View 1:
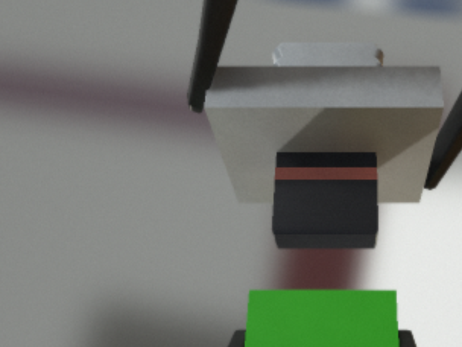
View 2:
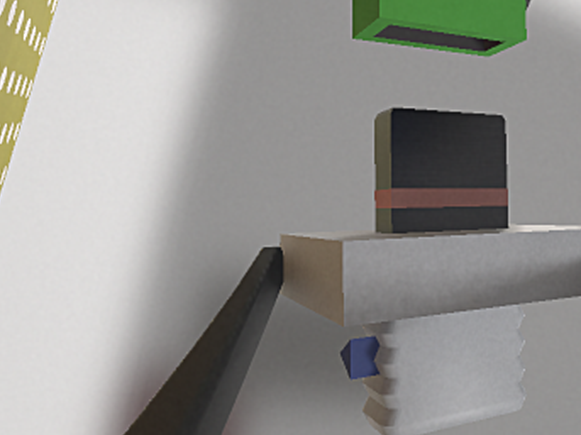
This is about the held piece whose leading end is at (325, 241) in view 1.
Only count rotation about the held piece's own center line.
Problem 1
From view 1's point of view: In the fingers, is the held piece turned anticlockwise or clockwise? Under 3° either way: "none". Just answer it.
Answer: Anticlockwise
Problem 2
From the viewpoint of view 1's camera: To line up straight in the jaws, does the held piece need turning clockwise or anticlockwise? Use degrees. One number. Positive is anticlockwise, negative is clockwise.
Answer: -30
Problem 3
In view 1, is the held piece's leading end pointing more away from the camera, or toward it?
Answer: Toward
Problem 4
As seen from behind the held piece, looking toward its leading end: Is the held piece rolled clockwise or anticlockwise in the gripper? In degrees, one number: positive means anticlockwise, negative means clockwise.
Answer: -30
